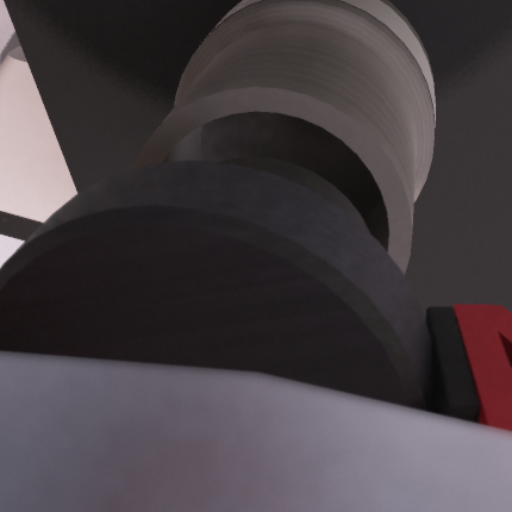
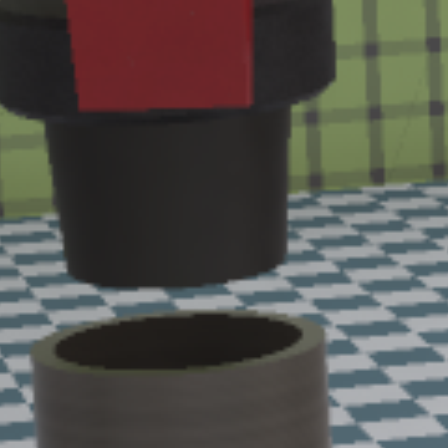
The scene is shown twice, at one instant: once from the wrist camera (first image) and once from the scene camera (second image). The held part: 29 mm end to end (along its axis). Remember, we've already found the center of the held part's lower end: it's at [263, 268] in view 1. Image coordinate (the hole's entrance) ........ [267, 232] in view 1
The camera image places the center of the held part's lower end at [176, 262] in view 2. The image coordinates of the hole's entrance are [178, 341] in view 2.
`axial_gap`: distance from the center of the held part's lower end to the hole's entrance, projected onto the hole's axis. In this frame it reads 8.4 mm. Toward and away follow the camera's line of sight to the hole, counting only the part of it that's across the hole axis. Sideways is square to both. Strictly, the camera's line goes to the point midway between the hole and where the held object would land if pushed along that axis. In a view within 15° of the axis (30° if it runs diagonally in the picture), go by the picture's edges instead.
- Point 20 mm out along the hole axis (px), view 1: [234, 321]
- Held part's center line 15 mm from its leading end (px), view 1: [230, 342]
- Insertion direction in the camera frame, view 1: [0.09, -0.53, 0.85]
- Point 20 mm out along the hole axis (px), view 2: [167, 157]
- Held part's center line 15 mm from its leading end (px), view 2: [167, 125]
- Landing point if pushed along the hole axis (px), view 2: [181, 339]
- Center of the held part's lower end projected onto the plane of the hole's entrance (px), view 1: [275, 235]
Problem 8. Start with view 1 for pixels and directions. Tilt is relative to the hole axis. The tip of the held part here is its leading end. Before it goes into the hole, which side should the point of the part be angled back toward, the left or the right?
It should be angled back toward the left.
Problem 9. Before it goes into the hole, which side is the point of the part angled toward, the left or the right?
It's angled toward the right.
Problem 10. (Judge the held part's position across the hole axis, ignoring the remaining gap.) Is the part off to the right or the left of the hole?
It's off to the right.
